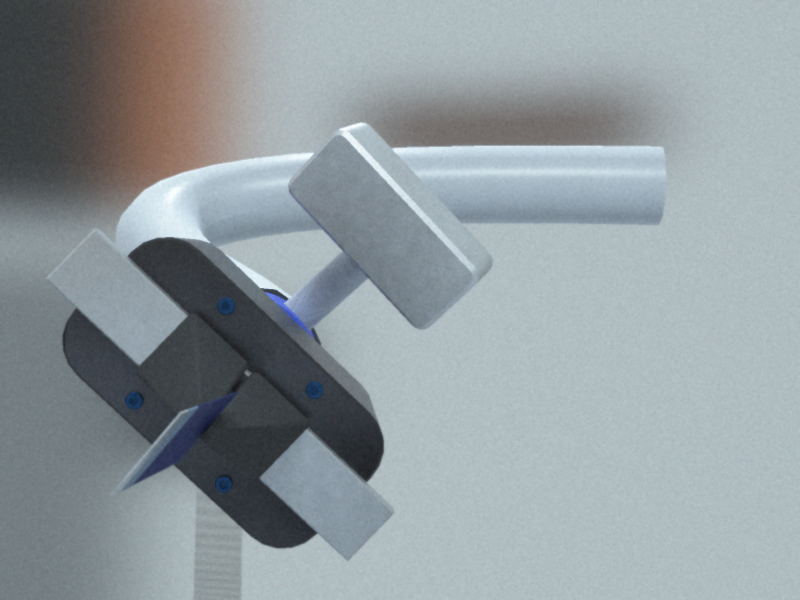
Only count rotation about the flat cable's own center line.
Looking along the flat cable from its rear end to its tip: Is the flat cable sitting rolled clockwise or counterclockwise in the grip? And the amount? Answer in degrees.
clockwise, 3.8°
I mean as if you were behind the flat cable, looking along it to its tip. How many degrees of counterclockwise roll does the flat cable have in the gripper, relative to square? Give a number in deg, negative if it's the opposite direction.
-3.8
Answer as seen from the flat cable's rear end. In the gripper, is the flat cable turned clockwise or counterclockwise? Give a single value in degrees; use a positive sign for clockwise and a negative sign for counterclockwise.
3.8
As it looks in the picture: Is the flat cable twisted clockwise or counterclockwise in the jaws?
counterclockwise
